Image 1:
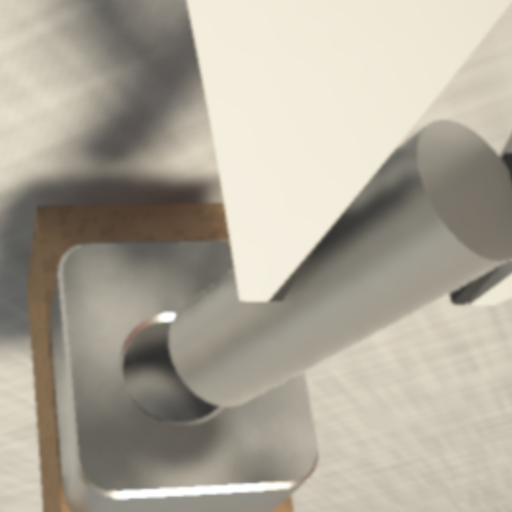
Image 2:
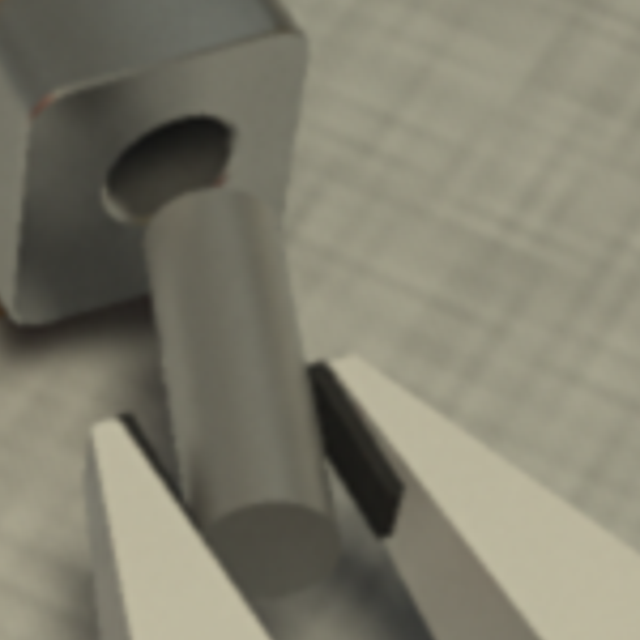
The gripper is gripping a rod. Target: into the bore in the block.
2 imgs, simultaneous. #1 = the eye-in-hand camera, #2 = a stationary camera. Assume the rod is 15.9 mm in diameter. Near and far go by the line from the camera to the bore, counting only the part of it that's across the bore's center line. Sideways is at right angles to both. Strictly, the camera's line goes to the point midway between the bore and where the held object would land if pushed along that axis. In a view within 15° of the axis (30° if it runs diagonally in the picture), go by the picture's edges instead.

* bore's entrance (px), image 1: (178, 368)
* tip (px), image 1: (218, 350)
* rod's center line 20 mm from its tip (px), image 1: (306, 296)
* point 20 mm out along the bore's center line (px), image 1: (207, 307)
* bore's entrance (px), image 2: (172, 170)
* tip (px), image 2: (211, 238)
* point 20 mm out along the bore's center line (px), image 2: (245, 287)
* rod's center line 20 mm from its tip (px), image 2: (233, 359)
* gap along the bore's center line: 14.7 mm
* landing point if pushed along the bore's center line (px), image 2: (158, 152)
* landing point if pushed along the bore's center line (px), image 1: (196, 391)

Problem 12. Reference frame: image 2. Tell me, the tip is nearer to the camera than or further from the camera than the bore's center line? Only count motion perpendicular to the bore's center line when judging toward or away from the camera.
nearer

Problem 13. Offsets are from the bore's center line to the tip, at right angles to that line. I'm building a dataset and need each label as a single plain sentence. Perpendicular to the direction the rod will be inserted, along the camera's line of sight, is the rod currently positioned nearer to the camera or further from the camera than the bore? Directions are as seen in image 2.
It is positioned nearer to the camera.

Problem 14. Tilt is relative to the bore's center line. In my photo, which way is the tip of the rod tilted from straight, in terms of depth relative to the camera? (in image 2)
Away from the camera

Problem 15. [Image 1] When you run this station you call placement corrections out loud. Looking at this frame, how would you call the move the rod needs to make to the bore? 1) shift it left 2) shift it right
1

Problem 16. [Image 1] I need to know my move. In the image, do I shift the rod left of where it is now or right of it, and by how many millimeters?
Left of it, 4.0 mm
